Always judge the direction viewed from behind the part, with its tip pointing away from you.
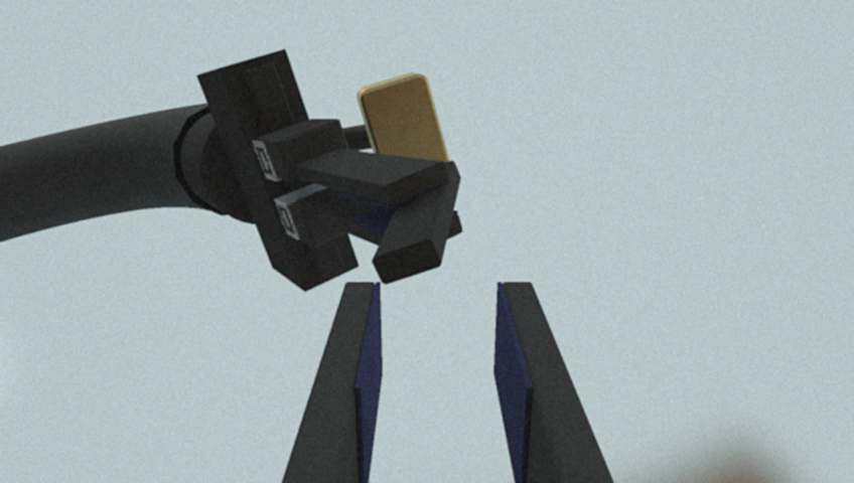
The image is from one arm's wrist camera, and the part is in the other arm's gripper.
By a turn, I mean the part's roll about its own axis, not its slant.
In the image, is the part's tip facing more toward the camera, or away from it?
toward
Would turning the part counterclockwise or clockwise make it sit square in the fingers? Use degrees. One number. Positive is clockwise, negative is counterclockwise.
-7
